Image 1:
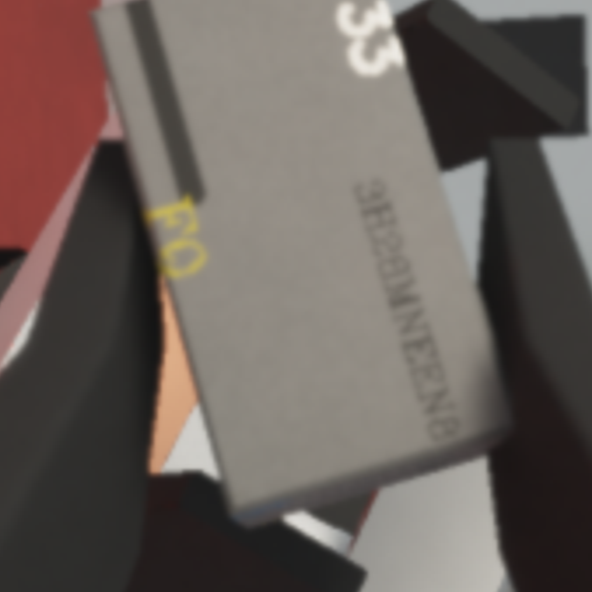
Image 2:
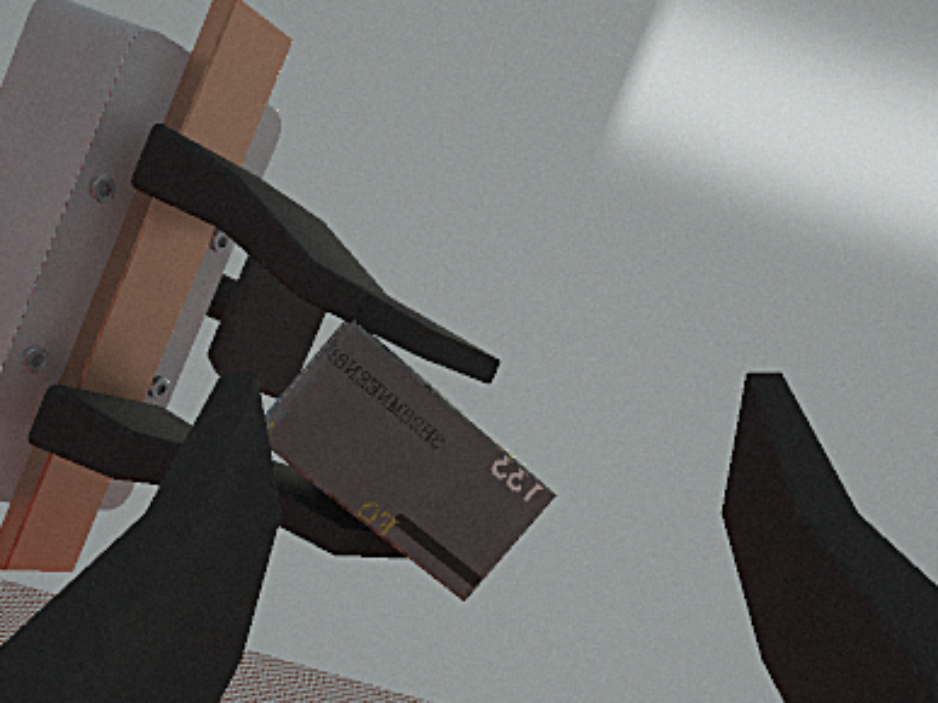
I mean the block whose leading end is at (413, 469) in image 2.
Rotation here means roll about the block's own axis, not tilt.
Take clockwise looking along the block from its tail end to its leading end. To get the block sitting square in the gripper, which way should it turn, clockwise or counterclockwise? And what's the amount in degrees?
clockwise, 16 degrees
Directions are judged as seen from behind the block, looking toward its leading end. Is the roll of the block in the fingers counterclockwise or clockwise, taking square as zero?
counterclockwise
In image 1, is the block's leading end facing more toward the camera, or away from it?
away
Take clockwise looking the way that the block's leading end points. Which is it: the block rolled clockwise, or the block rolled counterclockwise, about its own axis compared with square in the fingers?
counterclockwise
